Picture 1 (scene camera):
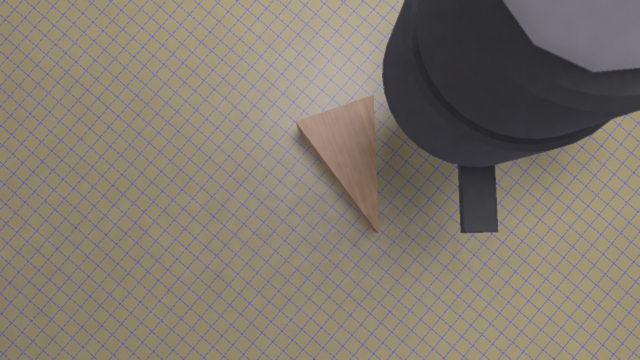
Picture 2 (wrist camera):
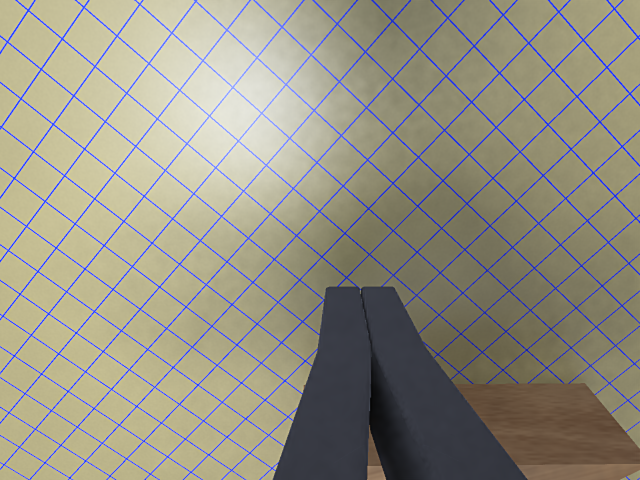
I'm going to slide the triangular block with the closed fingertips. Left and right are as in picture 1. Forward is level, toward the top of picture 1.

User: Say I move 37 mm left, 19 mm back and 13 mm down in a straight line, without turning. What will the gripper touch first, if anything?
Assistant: The triangular block
